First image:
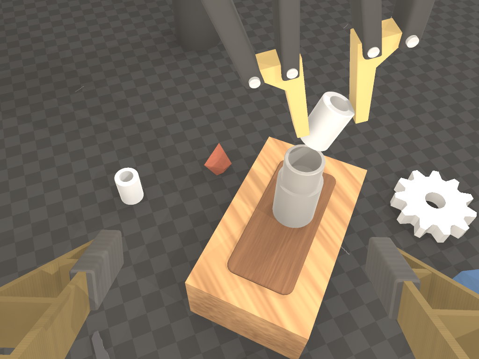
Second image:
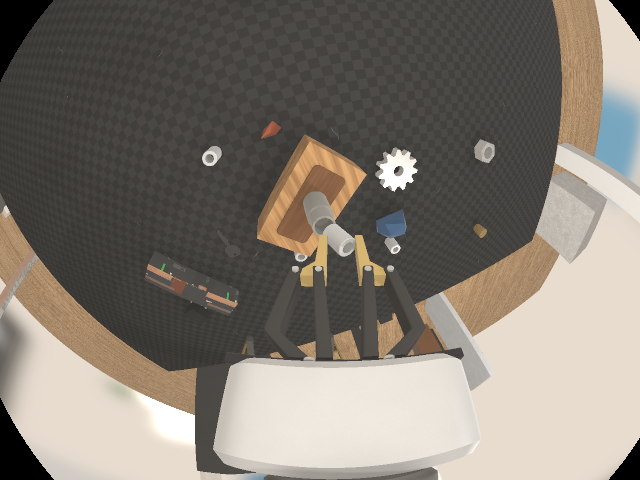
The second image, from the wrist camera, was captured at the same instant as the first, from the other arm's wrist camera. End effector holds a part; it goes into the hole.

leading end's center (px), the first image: (314, 138)
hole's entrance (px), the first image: (305, 159)
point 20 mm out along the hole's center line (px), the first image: (311, 132)
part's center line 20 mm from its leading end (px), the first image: (335, 109)
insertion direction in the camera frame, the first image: [-0.02, 0.61, 0.79]
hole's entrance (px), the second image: (324, 226)
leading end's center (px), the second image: (331, 232)
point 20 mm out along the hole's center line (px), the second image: (329, 239)
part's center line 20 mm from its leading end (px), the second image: (345, 245)
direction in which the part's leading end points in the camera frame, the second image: [-0.55, -0.51, 0.67]
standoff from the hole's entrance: 13.2 mm
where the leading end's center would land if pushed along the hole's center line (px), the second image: (327, 224)
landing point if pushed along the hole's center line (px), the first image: (309, 155)
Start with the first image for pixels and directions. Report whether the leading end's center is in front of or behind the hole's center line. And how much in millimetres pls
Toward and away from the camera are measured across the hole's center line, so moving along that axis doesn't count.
behind, 3.1 mm
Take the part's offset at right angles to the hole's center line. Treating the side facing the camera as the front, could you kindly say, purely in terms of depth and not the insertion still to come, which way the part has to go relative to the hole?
Toward the front
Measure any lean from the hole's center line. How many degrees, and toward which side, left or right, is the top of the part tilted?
18 degrees, right
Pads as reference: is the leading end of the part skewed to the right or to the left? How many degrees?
left, 33 degrees
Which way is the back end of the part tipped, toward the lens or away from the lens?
Away from the lens
